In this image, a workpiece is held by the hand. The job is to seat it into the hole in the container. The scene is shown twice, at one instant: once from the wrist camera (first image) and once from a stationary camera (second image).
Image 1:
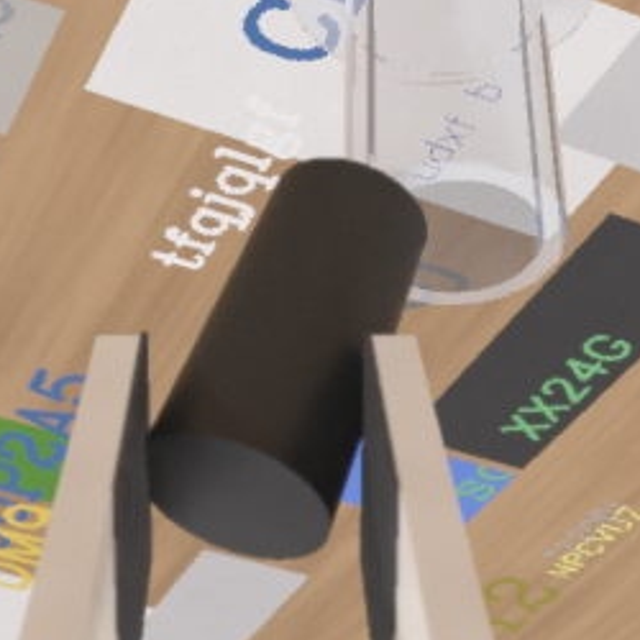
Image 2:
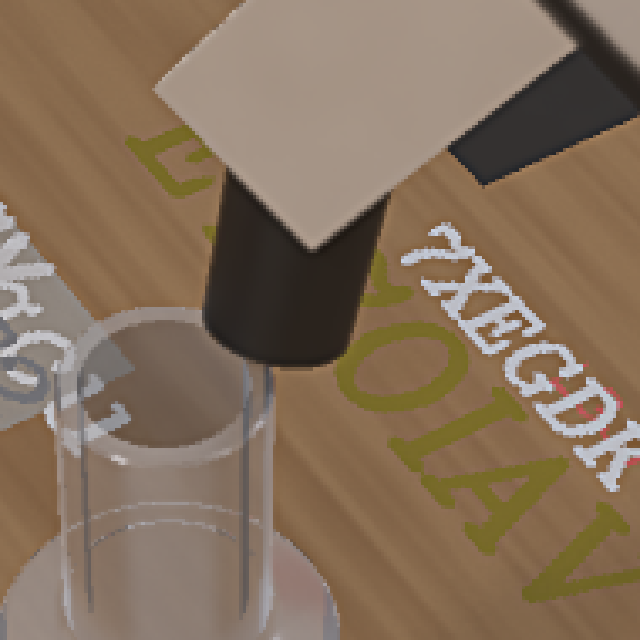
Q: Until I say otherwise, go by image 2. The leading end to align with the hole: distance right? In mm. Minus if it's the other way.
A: -11.1
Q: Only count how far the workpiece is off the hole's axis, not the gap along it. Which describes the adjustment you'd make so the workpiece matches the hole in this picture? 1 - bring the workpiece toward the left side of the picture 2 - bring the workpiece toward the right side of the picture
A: 1
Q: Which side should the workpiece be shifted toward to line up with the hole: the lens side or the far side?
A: the lens side
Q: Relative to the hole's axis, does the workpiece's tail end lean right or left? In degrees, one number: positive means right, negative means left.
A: 10
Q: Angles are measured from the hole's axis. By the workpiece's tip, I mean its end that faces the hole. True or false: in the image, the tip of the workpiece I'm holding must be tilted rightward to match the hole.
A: True
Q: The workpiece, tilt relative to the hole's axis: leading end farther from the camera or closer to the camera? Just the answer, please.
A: closer
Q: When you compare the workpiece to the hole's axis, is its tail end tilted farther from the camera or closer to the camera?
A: farther
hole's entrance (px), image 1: (455,238)
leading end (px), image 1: (350,215)
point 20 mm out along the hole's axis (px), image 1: (464,409)
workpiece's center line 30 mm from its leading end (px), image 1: (242,472)
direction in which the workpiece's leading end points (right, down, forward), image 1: [0.33, -0.71, 0.62]
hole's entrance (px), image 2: (164,383)
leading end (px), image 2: (276,325)
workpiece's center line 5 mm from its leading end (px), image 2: (285,283)
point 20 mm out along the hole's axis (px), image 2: (161,240)
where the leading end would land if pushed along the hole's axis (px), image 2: (276,345)
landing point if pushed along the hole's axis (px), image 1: (350,192)
